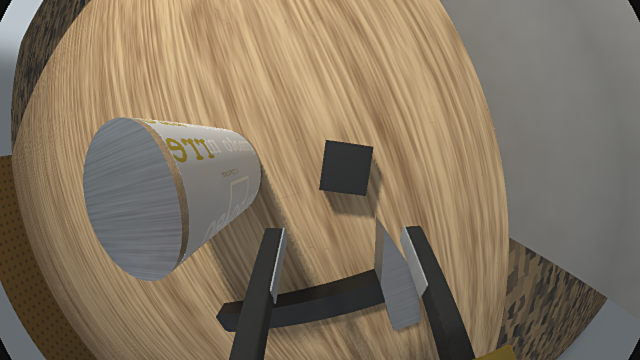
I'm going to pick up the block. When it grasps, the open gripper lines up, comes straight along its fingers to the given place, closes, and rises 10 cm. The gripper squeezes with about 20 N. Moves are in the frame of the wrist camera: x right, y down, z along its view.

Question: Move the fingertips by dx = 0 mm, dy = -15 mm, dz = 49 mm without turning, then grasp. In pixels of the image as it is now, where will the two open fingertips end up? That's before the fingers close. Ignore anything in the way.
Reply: (295, 198) and (377, 197)

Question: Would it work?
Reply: No.

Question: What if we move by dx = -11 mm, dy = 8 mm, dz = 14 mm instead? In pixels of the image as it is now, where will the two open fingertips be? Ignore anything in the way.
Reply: (271, 241) and (374, 241)

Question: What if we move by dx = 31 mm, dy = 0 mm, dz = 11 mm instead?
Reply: (344, 230) and (441, 225)
